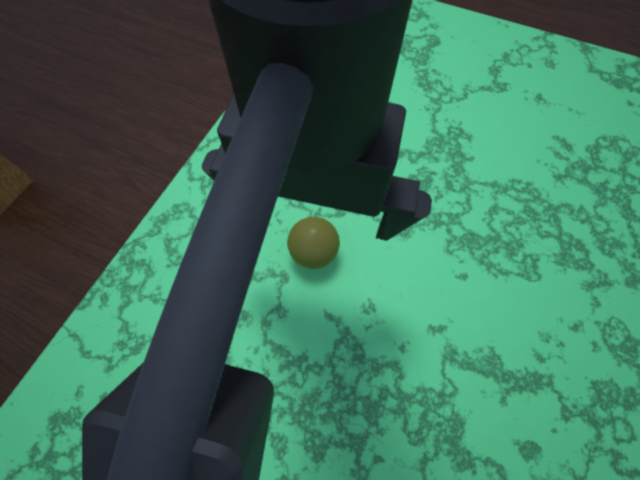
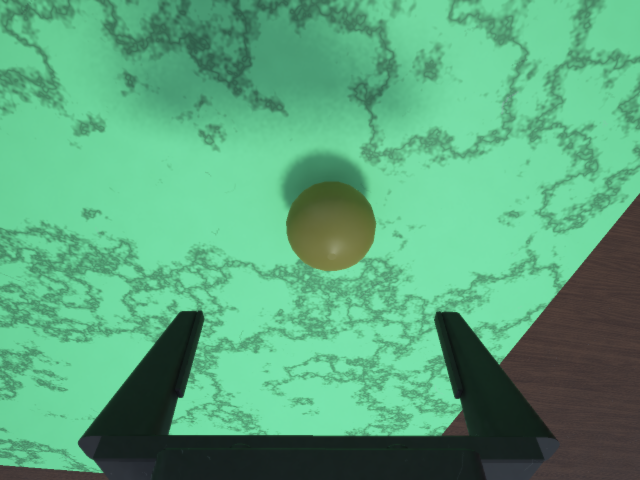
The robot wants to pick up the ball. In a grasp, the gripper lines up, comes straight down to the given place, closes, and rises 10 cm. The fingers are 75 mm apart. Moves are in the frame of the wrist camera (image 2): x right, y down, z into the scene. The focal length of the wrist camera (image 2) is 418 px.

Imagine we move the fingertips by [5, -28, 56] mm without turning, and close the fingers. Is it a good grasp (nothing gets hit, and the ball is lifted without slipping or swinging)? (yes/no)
yes

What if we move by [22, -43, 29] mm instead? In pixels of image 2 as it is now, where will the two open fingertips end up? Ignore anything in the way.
[279, 192] and [470, 192]
